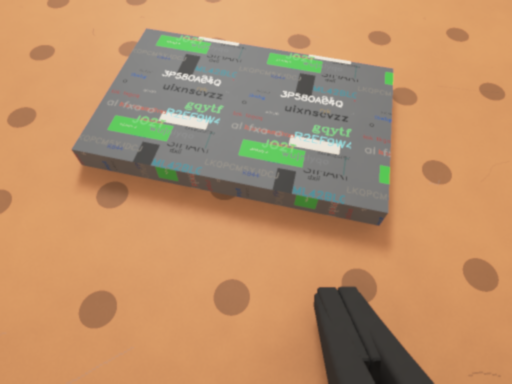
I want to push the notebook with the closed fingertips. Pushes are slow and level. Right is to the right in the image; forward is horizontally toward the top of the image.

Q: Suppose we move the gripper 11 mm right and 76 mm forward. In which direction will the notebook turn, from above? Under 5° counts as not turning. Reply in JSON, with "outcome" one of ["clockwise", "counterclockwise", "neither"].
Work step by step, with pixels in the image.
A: The push goes from (336, 297) to (341, 130).
In the image, it goes mostly up.
The center of mass is at (247, 113).
The push's line passes right of the center of mass.
Pushing up, right of the center of mass, turns it counterclockwise.
Answer: {"outcome": "counterclockwise"}

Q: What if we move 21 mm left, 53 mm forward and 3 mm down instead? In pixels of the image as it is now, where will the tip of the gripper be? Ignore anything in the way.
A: (272, 175)

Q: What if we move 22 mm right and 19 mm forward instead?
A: (389, 247)
